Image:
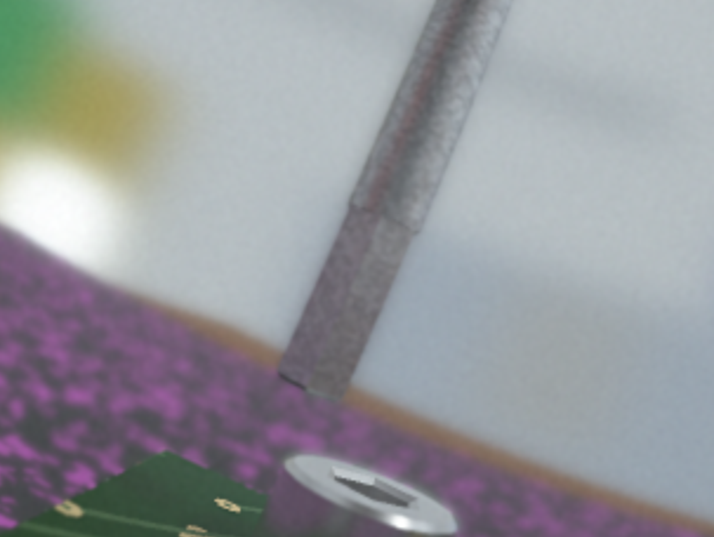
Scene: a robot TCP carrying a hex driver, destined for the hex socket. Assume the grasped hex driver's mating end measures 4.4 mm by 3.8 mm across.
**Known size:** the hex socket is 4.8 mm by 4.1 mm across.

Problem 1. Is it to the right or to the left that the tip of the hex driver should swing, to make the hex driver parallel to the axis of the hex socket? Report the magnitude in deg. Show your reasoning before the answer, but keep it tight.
Tip at [308, 388]
20 mm back along its center line: [451, 57]
If it were straight, that would be at [446, 55]
The difference has a component of 5.1 px to the right
At about 17.54 px/mm, that's 5.1 / 17.54 = 0.3 mm
Its top leans asin(0.3 / 20) = 1° that way, so its tip points to the left
Answer: right, 1°
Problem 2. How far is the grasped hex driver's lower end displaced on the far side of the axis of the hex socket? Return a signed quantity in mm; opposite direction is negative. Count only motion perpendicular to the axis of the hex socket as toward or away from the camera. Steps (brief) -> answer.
Tip at [308, 388], hex socket at [374, 488]
Gap along the axis ≈ 3.7 mm
Pushed straight in, it lands at [282, 449]
Its miss has a component of 2.1 px further from the camera
Scale that way ≈ 3.82 px/mm
Offset = 2.1 / 3.82 = 0.5 mm
Answer: 0.5
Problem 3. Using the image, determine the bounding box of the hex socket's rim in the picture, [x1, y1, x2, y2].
[335, 470, 412, 506]
